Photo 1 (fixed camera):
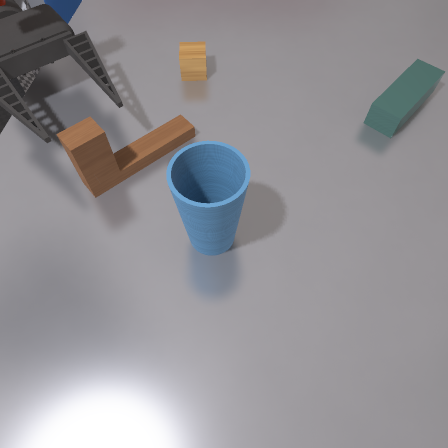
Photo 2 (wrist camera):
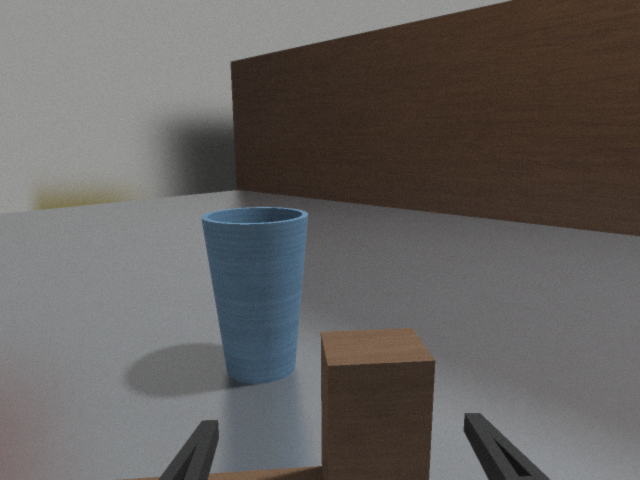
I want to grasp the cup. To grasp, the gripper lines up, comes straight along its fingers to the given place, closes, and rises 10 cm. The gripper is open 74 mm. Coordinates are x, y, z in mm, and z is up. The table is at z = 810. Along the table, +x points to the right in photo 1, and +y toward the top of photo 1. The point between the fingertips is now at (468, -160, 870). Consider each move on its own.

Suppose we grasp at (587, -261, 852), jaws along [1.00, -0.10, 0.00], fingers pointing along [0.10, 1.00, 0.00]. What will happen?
It's held firmly, and lifts cleanly.

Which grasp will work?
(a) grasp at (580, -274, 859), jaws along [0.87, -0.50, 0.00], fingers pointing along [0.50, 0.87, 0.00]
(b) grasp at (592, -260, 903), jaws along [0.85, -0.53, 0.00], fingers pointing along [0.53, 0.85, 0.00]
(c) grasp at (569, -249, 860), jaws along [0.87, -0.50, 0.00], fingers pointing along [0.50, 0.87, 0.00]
(b)

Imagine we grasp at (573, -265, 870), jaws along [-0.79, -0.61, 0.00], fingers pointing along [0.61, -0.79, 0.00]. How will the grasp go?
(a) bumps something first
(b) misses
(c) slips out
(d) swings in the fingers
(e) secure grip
a

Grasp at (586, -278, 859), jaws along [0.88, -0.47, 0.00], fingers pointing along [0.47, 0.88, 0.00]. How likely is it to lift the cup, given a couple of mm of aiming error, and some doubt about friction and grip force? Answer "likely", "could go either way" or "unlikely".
unlikely

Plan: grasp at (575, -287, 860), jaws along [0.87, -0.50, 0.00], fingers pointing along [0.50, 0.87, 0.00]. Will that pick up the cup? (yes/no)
no

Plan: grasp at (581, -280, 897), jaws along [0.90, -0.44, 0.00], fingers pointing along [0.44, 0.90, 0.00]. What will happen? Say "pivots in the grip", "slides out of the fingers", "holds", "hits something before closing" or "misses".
slides out of the fingers

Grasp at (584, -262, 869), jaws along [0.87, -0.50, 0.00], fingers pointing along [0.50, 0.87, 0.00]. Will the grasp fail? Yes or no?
No

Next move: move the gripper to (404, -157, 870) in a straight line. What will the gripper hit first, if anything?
Nothing

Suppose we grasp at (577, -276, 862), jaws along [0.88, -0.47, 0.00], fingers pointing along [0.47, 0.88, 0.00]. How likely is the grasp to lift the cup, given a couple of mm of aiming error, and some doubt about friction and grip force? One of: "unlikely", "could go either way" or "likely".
unlikely

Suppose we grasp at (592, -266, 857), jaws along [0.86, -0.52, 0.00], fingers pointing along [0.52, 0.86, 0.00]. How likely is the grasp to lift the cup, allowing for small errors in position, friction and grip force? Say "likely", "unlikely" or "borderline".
borderline

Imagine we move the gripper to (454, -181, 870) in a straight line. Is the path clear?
Yes

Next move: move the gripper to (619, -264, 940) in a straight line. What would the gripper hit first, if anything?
The stepped block

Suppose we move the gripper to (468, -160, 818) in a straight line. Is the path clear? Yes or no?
No

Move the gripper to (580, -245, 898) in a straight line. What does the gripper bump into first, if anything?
The stepped block
